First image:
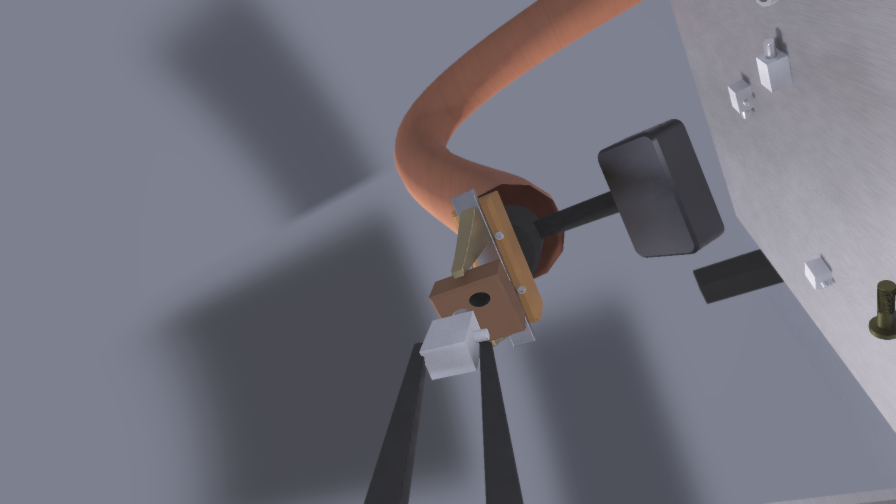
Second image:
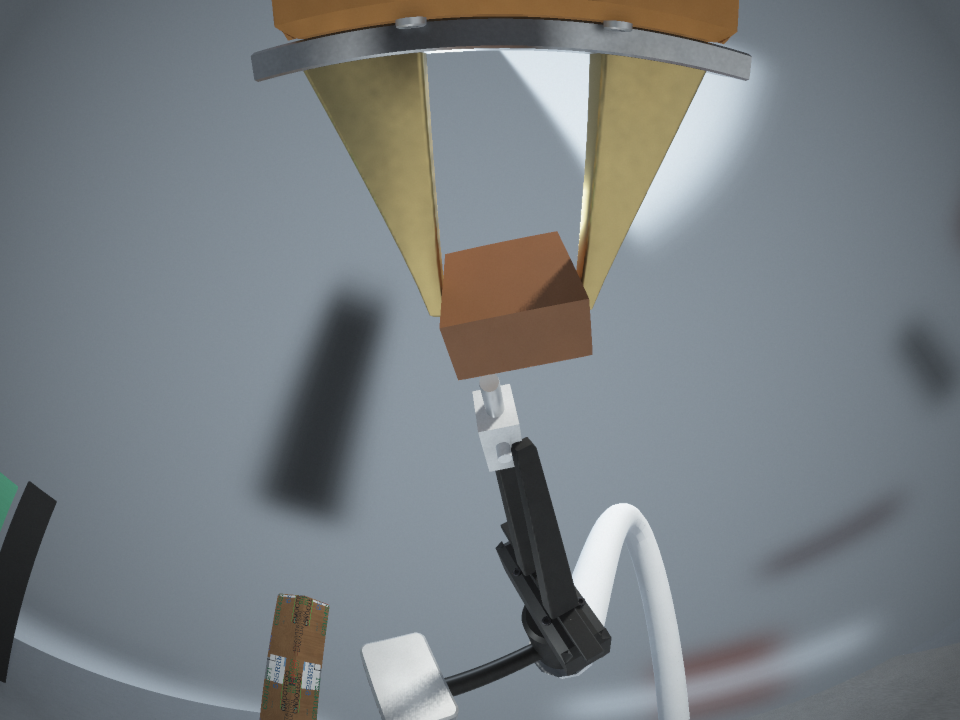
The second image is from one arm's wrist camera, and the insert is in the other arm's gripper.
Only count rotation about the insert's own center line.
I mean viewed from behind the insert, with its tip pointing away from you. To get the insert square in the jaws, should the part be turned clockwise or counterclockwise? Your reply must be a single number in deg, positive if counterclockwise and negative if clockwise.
-18
